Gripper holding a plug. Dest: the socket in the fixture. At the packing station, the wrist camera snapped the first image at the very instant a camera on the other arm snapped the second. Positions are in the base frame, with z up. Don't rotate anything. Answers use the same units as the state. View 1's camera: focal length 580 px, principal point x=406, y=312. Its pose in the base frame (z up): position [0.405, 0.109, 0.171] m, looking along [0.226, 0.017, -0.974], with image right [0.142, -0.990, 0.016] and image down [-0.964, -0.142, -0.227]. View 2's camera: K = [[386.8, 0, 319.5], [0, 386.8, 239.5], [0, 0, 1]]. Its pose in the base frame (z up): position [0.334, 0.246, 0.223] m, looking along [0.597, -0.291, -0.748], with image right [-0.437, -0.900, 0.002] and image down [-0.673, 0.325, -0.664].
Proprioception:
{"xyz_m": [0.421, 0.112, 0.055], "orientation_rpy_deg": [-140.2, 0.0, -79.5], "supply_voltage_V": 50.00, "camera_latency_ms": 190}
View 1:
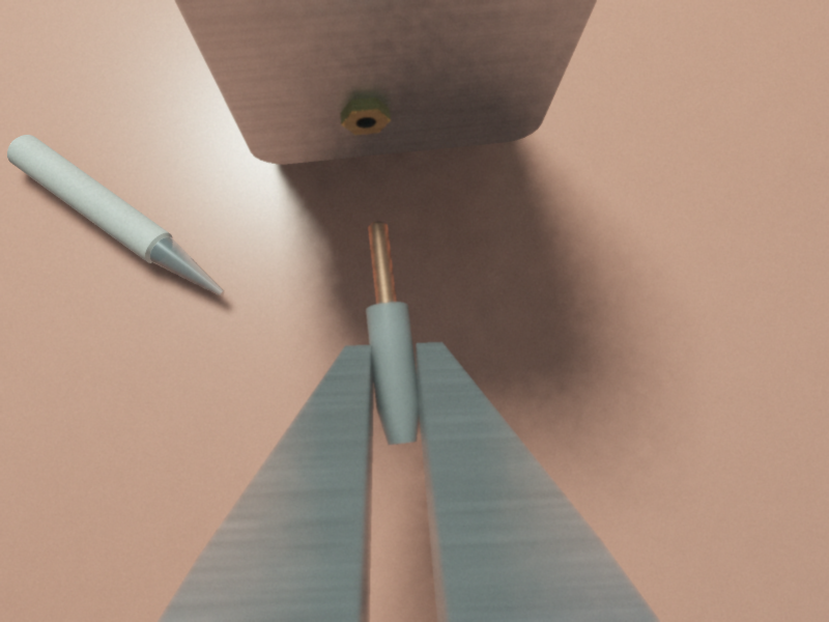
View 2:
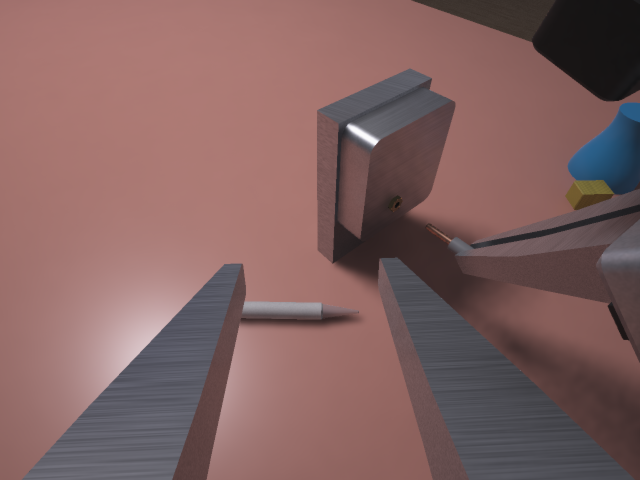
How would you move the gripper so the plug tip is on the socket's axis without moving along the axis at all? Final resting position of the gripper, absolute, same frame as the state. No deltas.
[0.421, 0.112, 0.055]
